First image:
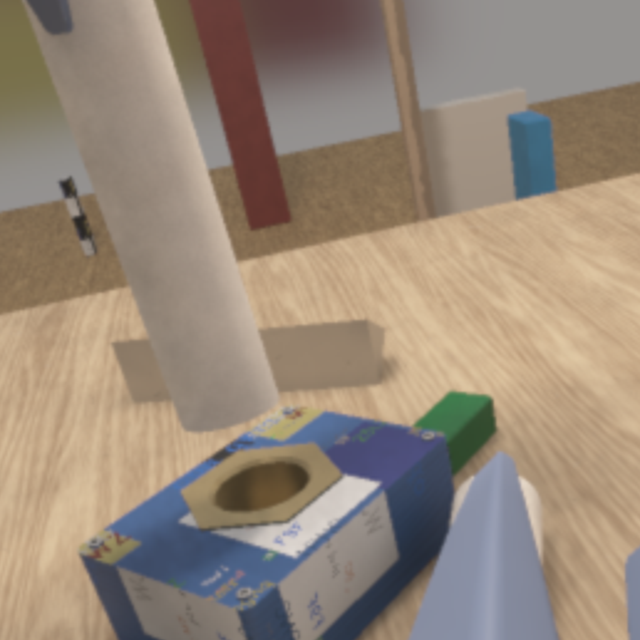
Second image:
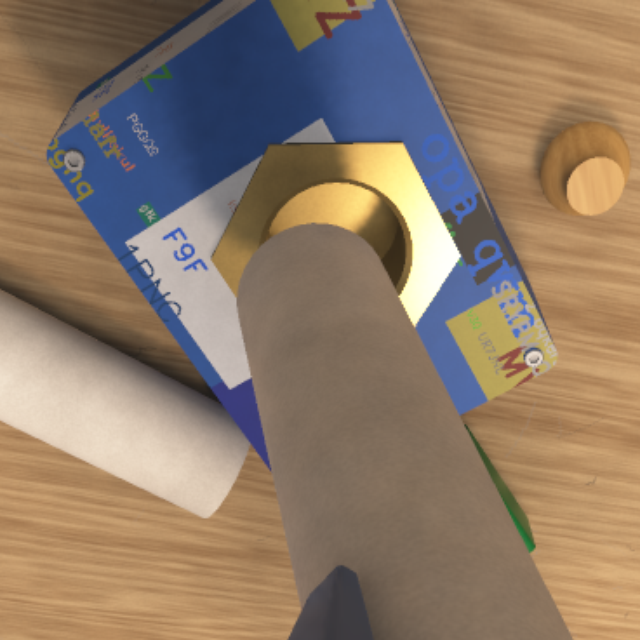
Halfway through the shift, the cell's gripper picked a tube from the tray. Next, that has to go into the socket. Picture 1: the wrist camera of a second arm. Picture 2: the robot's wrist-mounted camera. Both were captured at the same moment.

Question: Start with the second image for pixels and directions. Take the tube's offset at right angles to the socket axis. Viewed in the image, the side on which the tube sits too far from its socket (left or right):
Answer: Left

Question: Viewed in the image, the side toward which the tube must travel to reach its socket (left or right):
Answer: Right

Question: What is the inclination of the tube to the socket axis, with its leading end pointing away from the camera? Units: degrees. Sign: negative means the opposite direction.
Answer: 0

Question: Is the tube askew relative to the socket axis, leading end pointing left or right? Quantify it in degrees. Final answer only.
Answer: left, 8 degrees

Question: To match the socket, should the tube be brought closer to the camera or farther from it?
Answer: Farther

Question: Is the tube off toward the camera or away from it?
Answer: toward
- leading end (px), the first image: (230, 411)
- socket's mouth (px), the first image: (260, 482)
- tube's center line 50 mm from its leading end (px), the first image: (177, 255)
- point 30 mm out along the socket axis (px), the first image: (237, 404)
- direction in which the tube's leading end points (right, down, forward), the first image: [0.21, 0.88, 0.42]
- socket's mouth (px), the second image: (335, 257)
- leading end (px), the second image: (313, 300)
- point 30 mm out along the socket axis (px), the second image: (338, 313)
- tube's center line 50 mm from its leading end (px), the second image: (354, 416)
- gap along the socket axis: 30.9 mm
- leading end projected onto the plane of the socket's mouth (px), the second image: (312, 243)
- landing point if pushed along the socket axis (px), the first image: (256, 492)
